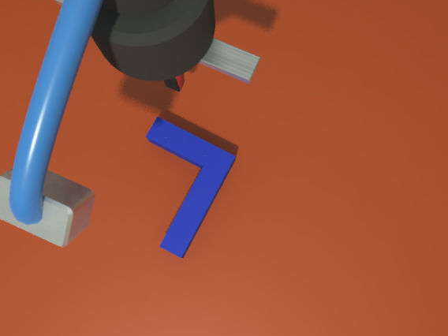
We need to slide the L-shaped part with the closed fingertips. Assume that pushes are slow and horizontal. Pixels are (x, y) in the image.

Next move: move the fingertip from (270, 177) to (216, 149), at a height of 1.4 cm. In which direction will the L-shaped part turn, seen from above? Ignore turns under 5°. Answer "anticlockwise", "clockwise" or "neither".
anticlockwise
